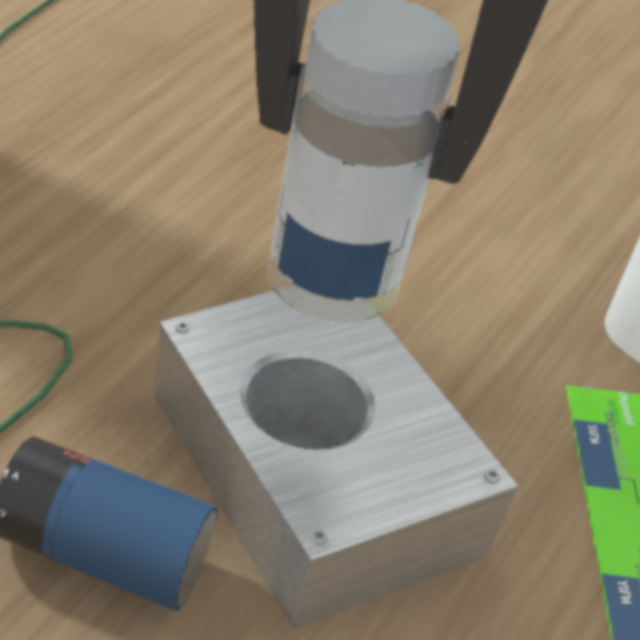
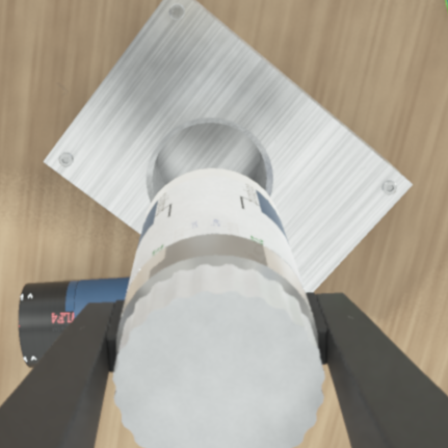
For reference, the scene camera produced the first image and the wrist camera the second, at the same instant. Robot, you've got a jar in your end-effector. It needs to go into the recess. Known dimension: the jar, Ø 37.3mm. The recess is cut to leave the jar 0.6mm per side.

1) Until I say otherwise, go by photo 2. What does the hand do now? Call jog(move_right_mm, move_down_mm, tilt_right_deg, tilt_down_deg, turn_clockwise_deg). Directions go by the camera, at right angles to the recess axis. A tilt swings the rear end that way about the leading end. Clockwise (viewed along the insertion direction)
jog(-0.1, -1.6, 0, 0, 0)
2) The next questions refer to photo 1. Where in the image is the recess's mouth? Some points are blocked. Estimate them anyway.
(307, 397)
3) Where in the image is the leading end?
(332, 281)
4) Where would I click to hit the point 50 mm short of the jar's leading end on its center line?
(363, 139)
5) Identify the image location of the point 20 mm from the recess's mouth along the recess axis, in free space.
(317, 353)
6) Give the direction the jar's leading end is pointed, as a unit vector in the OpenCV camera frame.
[-0.04, 0.73, 0.68]
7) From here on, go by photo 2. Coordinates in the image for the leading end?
(211, 234)
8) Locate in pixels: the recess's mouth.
(209, 181)
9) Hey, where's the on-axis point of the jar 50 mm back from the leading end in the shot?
(215, 310)
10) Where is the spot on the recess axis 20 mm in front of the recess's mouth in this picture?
(210, 197)
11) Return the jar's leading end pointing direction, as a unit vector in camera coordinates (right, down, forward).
[0.02, -0.34, 0.94]
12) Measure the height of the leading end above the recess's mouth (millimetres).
51.1 mm
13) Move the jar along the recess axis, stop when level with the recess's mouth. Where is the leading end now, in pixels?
(209, 185)
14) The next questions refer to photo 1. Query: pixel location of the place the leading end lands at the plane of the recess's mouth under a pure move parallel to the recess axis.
(306, 401)
